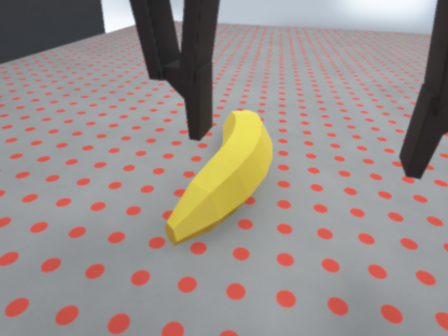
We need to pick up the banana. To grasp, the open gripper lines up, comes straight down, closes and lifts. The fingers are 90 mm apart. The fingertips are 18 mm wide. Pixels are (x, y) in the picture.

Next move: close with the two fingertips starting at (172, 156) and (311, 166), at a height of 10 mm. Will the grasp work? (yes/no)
yes
